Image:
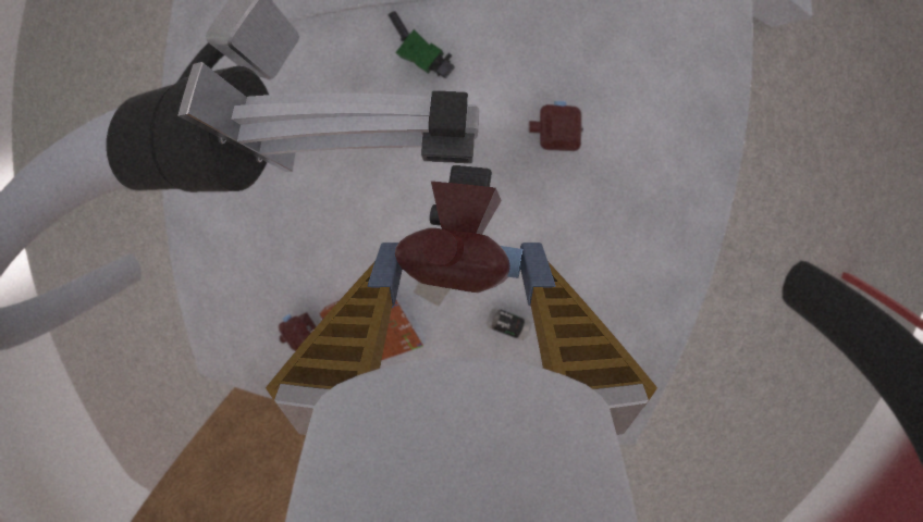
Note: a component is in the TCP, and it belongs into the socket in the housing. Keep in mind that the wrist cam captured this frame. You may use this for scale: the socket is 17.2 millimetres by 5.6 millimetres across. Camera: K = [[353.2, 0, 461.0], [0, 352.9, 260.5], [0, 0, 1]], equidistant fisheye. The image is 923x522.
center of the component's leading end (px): (471,168)
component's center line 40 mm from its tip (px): (456,267)
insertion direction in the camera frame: [0.06, -1.00, 0.01]
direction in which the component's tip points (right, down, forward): [0.15, -0.99, 0.01]
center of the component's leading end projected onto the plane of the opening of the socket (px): (472,157)
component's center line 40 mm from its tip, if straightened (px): (465,268)

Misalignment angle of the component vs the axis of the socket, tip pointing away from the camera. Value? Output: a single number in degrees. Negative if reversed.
0

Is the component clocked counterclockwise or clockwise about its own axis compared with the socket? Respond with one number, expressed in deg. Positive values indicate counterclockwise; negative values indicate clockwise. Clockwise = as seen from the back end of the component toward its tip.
12

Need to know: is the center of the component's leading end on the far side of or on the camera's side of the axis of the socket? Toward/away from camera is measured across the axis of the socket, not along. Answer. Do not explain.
camera's side

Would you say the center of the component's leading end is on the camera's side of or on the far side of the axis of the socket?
camera's side

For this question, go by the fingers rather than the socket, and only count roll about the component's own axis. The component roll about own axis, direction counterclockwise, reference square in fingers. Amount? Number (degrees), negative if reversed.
12

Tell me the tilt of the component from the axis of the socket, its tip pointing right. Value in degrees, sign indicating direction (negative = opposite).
5
